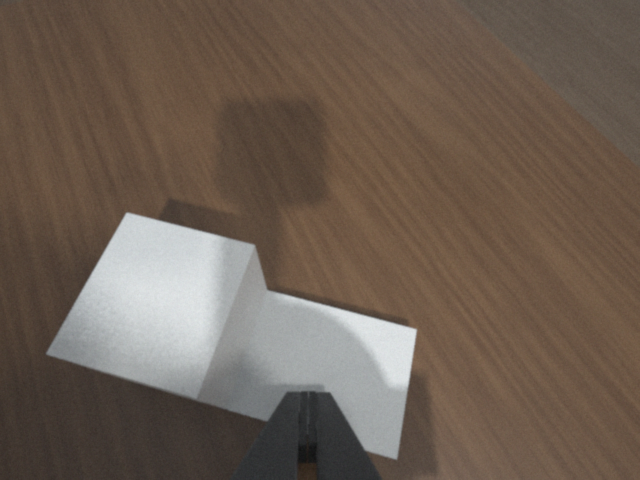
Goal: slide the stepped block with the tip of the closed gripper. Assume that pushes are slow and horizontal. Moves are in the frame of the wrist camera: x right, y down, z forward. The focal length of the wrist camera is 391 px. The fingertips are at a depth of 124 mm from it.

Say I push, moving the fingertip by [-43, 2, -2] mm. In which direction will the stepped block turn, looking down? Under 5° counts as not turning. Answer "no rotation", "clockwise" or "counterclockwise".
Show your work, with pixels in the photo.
The push goes from [308, 398] to [169, 408].
In the photo, it goes mostly left.
The center of mass is at [218, 332]. Projected to the push's height, it's at [222, 337].
The push's line passes below the center of mass.
Pushing left, below the center of mass, turns it clockwise.
Answer: clockwise
